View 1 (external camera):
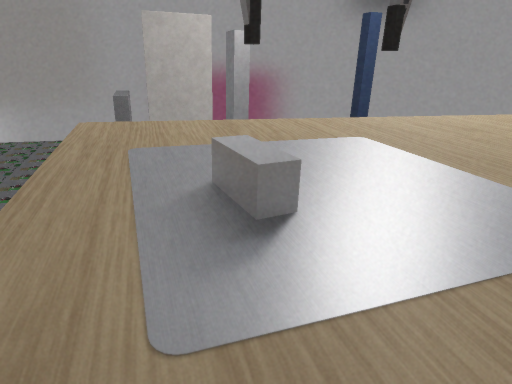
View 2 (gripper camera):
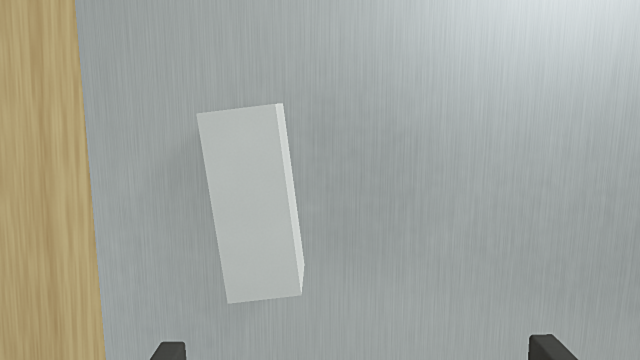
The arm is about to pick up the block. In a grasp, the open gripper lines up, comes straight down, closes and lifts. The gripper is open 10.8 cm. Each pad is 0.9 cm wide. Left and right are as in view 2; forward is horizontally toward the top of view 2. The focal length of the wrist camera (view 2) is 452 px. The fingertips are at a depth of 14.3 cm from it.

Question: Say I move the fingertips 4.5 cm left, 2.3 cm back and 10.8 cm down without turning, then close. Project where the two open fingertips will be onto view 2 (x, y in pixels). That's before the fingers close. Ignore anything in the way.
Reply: (164, 288) and (356, 284)

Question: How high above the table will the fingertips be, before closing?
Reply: 1.3 cm

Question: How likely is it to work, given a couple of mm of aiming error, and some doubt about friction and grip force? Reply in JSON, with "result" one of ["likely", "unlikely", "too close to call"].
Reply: {"result": "too close to call"}

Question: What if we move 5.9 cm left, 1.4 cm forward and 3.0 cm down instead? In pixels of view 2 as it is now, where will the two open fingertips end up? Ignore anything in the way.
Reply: (51, 278) and (337, 272)

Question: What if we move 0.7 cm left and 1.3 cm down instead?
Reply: (178, 336) and (490, 330)

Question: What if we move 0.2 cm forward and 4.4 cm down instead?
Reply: (217, 293) and (479, 288)

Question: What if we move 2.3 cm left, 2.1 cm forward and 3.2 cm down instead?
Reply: (148, 260) and (433, 255)
